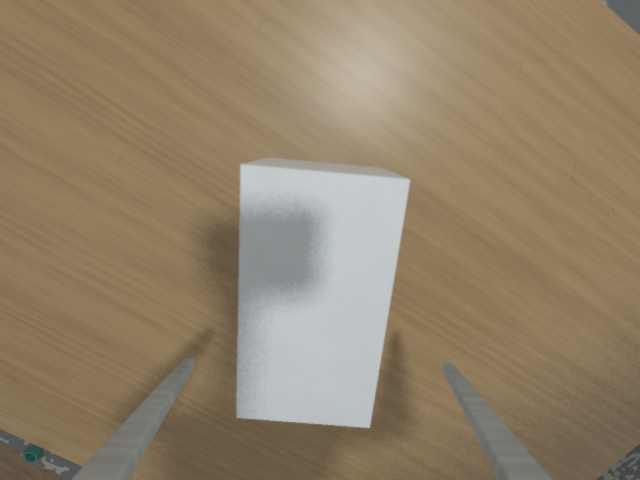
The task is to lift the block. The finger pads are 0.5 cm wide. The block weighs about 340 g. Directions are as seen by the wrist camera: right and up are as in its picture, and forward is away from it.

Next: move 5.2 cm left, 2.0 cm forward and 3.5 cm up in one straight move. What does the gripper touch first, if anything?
The block

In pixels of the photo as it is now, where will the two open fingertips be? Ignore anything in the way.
(97, 268) and (311, 273)

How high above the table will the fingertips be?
3.6 cm
